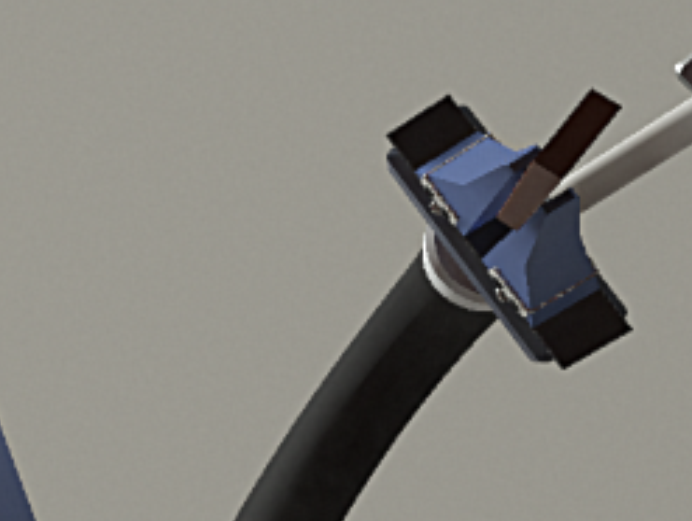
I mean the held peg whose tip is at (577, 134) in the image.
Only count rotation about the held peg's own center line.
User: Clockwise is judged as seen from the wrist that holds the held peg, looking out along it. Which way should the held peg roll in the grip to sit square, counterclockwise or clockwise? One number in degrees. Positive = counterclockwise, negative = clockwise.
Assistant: +19
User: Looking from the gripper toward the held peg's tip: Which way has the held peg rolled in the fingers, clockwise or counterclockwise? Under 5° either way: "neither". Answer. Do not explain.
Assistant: Clockwise
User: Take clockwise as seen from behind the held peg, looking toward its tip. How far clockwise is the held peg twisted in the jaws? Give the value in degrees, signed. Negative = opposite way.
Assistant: +19
